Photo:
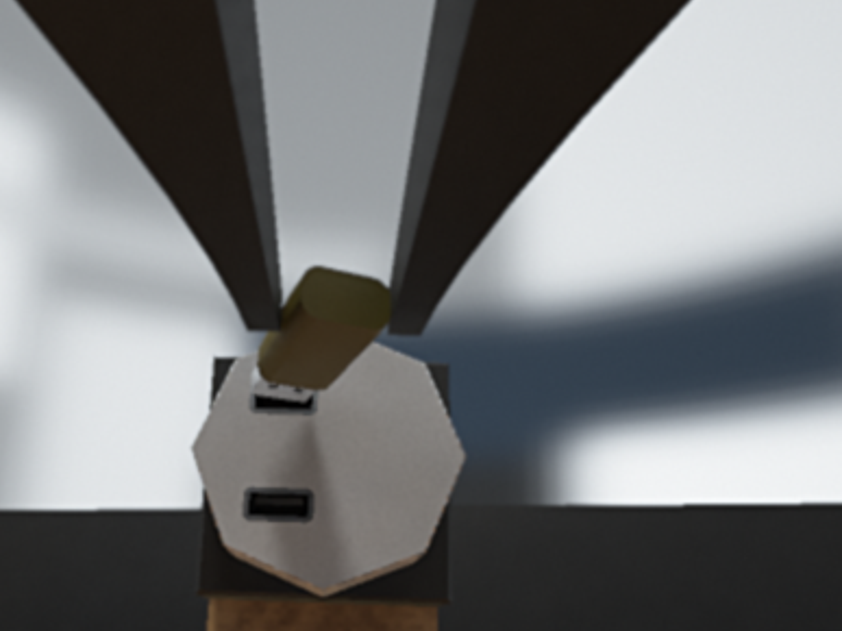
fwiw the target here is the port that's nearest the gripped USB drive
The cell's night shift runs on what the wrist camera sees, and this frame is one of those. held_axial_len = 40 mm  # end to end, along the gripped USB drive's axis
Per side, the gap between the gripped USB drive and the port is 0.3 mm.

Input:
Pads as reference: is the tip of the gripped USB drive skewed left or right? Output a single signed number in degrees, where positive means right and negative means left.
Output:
-19
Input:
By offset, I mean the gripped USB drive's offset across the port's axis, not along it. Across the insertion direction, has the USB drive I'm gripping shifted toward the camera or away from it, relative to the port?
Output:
It has shifted away from the camera.
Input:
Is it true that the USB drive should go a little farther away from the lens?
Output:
No
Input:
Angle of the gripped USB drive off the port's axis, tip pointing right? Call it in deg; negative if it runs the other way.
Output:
-19
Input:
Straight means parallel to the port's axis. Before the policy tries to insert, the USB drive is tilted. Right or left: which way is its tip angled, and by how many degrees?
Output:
Left, 19 degrees
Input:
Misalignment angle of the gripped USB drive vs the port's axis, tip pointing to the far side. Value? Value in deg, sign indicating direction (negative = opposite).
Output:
4
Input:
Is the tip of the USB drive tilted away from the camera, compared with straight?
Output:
Yes
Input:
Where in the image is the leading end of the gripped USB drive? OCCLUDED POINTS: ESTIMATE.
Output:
(278, 387)
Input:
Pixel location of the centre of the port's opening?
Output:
(283, 398)
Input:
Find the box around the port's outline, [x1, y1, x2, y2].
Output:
[254, 386, 313, 410]
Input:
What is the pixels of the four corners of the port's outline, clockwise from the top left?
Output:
(255, 386), (313, 388), (312, 410), (254, 408)
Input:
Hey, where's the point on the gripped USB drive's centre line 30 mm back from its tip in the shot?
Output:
(326, 325)
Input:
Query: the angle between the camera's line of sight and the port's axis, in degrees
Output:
21°
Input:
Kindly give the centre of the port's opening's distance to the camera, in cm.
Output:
14.0 cm
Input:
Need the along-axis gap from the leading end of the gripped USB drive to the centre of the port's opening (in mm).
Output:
3.6 mm
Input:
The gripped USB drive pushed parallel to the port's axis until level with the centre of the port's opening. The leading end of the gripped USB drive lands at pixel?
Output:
(279, 394)
